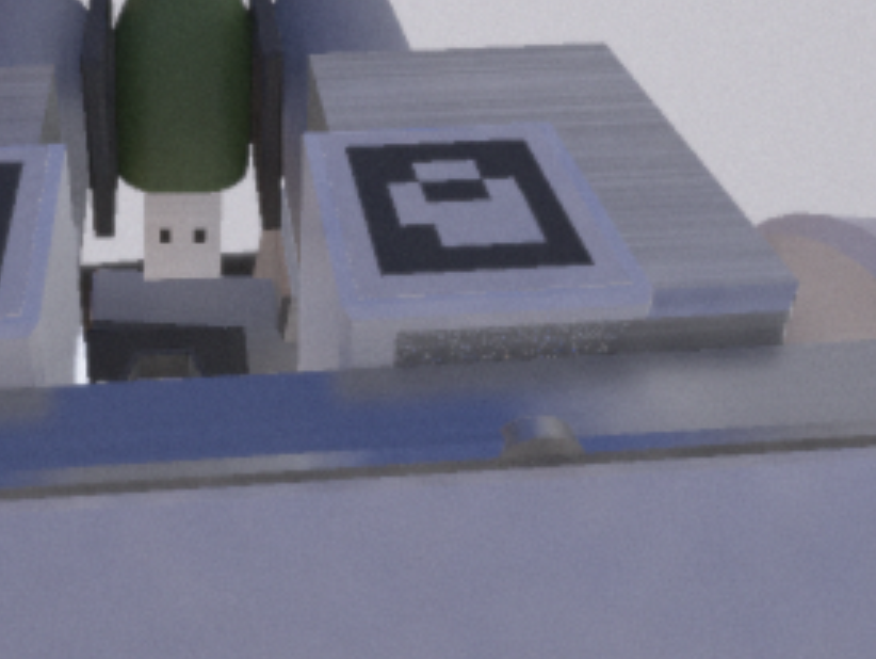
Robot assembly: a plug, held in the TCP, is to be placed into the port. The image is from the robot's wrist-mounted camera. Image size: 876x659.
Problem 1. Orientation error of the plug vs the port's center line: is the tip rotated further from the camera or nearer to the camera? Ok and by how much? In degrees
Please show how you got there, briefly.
If it were straight, the plug would be seen about 50° from end-on
It's seen about 52° from end-on
Its back end leans 52 - 50 = 2° further from the camera, so its tip points nearer to the camera
Answer: nearer, 2°
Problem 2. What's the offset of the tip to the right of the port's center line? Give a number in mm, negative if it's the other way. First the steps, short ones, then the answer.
Tip at [181, 258], port at [164, 380]
Gap along the axis ≈ 18.8 mm
Pushed straight in, it lands at [183, 388]
Its miss has a component of 19.7 px to the right
Scale that way ≈ 8.6 px/mm
Offset = 19.7 / 8.6 = 2.3 mm
Answer: +2.3
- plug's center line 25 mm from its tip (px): [183, 52]
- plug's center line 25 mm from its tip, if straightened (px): [176, 56]
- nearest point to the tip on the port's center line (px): [160, 251]
